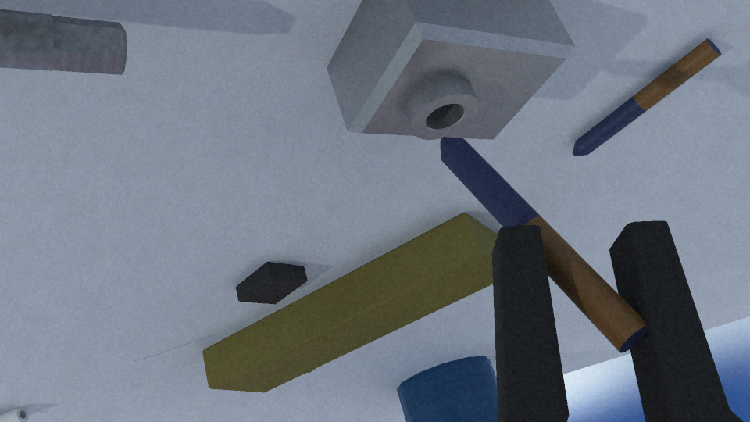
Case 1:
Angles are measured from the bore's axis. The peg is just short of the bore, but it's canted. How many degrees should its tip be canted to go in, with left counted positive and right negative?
-17.2°

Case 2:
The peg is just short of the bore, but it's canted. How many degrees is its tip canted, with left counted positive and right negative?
+17.2°

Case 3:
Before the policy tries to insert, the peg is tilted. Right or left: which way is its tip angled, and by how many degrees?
Left, 17.2 degrees

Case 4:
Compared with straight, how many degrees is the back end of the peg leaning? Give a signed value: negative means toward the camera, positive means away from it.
-7.7°

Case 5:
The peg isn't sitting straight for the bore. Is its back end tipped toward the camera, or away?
Toward

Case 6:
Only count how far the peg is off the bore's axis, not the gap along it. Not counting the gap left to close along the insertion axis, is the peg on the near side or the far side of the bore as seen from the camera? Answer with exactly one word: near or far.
near

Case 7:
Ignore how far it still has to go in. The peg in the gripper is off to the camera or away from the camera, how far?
To the camera, 4.1 mm.

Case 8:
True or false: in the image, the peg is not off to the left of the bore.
False

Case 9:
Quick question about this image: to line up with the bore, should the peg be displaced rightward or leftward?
It should be displaced rightward.
